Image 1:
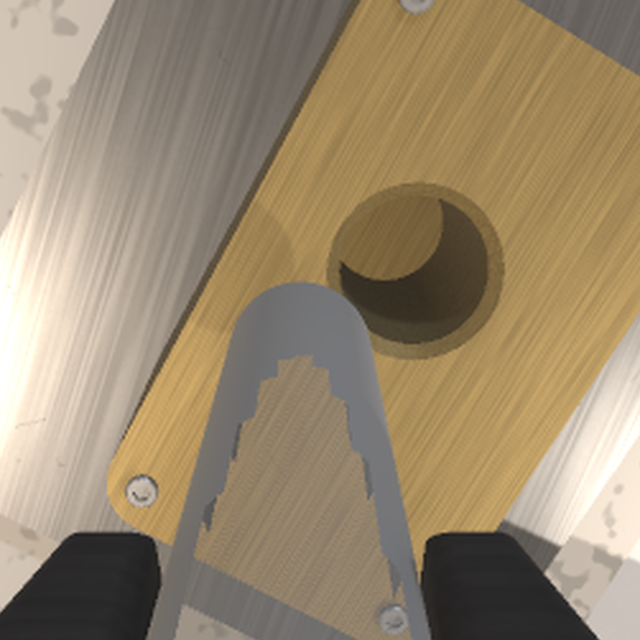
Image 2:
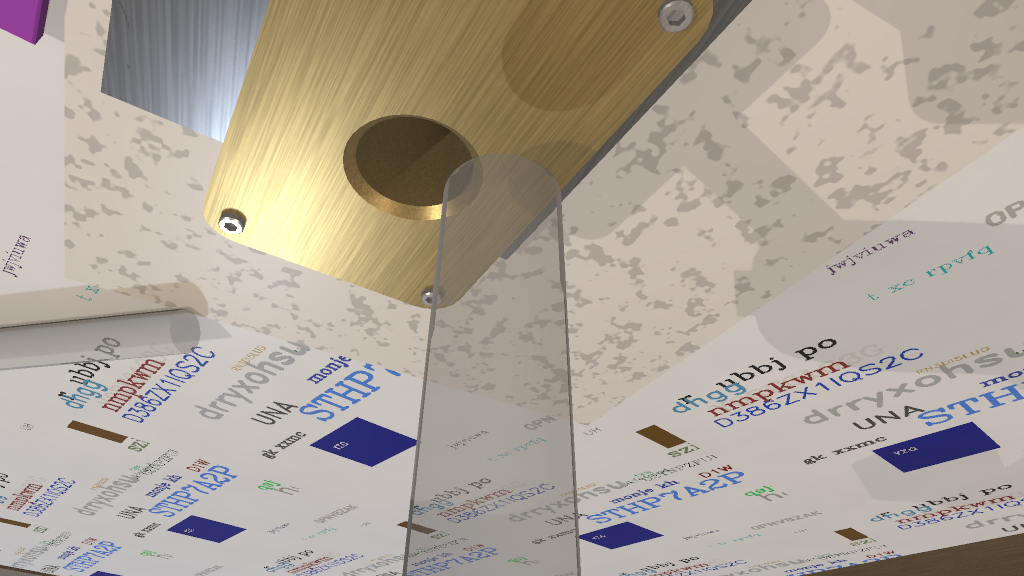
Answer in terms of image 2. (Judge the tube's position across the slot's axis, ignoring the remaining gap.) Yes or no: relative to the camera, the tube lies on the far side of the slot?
No

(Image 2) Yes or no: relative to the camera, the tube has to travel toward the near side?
No

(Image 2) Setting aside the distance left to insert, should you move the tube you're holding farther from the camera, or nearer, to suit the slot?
Farther

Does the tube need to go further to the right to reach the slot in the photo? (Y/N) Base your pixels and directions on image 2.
N
